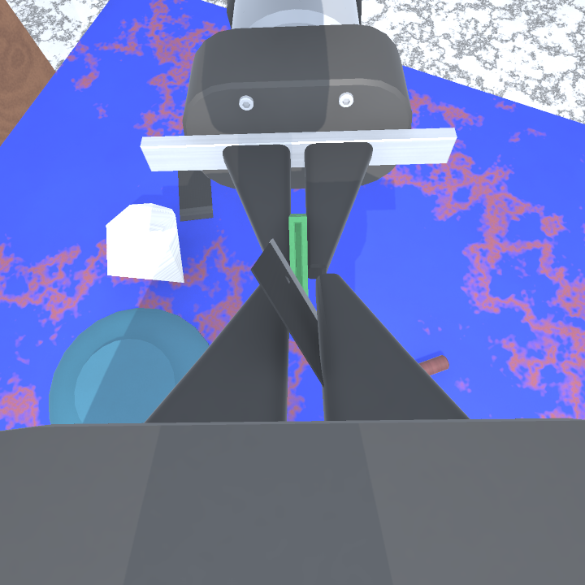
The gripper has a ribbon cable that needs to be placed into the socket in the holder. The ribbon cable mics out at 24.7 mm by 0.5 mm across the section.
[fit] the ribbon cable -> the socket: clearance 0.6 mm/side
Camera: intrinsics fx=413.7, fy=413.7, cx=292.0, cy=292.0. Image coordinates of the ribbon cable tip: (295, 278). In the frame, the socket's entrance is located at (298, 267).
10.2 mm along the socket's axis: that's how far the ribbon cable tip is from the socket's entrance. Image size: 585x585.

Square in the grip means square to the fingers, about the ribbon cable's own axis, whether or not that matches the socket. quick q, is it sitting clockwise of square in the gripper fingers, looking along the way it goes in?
no
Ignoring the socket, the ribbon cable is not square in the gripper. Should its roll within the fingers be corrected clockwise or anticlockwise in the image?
Clockwise
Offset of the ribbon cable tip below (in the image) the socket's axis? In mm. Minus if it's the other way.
1
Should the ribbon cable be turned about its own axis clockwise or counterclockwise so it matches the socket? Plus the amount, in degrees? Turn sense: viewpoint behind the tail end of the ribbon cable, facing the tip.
29° clockwise
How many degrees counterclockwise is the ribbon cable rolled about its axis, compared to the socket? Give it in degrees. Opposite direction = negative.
29
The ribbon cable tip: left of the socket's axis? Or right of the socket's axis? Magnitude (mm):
1 mm left
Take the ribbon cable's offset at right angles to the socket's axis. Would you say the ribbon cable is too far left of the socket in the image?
Yes
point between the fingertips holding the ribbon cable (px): (302, 288)
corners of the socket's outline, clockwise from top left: (294, 223), (300, 222), (302, 310), (296, 310)
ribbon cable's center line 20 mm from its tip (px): (294, 295)
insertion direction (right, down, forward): [0.02, -0.23, 0.97]
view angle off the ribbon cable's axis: 11°
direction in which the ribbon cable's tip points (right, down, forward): [0.02, -0.23, 0.97]
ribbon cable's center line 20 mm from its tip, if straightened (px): (294, 295)
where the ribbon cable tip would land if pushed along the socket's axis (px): (296, 271)
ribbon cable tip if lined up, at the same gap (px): (298, 274)
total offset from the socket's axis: 1 mm
